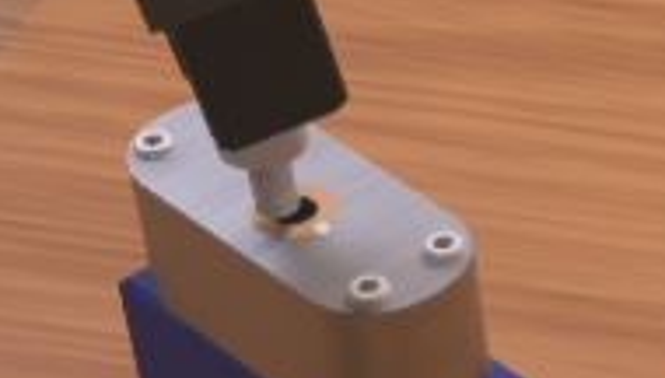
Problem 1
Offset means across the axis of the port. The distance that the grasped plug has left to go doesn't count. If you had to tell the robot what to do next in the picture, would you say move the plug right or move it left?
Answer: I'd say move it right.

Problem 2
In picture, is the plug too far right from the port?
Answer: No

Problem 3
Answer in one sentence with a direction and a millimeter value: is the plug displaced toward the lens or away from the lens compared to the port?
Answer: It is displaced 1.8 mm toward the lens.

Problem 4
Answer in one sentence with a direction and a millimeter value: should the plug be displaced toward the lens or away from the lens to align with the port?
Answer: It should be displaced 1.8 mm away from the lens.
